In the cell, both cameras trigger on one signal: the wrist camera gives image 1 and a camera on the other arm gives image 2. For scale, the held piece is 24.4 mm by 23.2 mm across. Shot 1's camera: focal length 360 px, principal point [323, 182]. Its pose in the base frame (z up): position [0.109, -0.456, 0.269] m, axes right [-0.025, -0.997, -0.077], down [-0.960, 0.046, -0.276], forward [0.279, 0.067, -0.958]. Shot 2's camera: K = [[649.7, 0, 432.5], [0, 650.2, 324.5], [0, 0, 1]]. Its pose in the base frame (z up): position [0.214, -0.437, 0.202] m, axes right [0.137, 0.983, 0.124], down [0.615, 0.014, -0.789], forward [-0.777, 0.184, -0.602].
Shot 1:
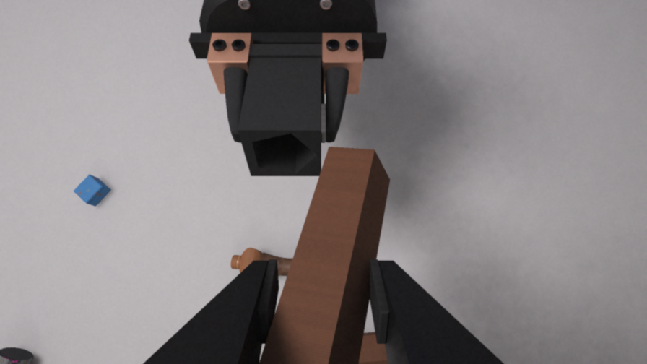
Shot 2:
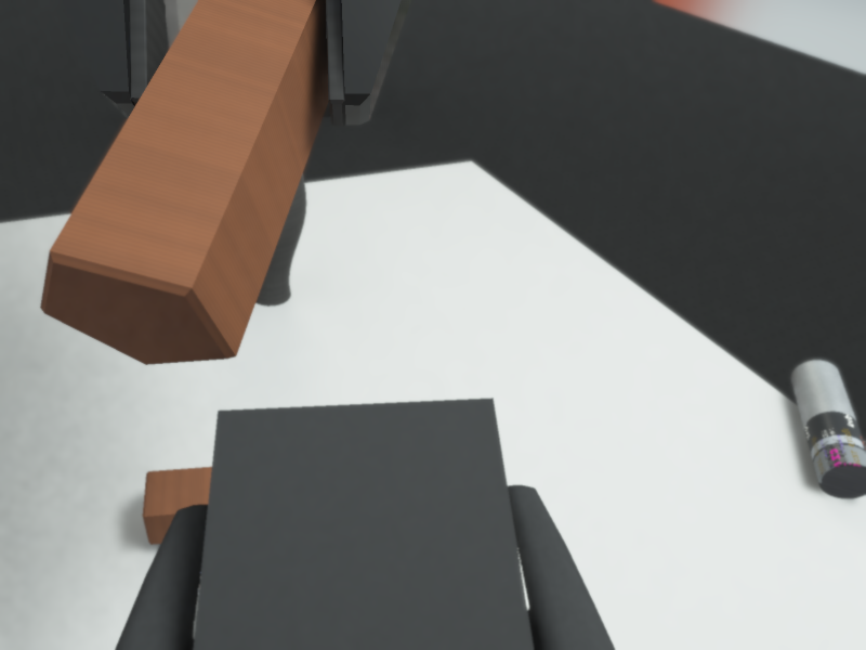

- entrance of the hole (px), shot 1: [282, 155]
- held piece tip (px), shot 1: [354, 167]
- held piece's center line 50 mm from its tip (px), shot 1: [318, 309]
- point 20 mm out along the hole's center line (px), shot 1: [279, 198]
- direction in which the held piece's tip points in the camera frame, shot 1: [0.24, -0.78, 0.58]
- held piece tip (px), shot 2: [132, 322]
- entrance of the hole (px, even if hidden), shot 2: [360, 455]
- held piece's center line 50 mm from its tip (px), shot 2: [255, 62]
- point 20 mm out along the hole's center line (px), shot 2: [356, 325]
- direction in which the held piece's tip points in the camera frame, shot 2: [-0.15, 0.84, -0.52]
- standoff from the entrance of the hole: 14.0 mm
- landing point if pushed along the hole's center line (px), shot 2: [111, 429]
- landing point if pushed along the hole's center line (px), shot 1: [352, 136]
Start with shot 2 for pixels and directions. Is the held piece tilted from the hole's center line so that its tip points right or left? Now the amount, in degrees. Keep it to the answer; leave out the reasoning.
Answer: left, 13°
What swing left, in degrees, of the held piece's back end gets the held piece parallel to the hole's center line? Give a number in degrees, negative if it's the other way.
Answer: 13
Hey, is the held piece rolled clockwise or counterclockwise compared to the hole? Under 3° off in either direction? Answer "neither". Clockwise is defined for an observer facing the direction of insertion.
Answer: clockwise
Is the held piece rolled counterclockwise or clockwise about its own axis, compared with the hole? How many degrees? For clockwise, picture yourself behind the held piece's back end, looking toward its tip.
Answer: clockwise, 8°
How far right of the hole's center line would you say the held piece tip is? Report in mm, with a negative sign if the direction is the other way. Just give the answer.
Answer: -28.3
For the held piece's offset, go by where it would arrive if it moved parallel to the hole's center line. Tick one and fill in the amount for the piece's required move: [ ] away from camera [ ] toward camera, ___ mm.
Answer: Away from camera, 5.9 mm
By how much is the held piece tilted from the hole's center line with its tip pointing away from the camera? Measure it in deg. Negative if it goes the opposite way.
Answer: 5
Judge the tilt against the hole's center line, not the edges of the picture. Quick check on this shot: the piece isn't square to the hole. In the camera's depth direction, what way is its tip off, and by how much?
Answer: Away from the camera, 5°
